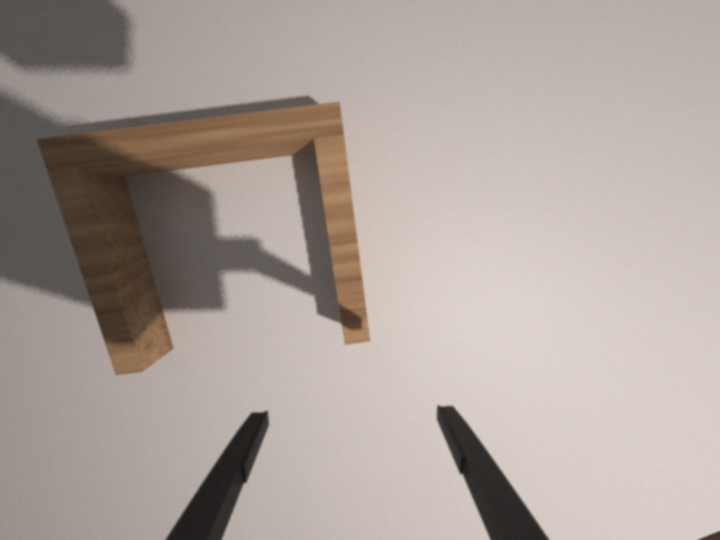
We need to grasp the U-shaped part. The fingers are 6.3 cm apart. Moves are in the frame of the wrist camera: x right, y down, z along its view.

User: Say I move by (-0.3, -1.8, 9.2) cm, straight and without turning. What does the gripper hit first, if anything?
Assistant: The table
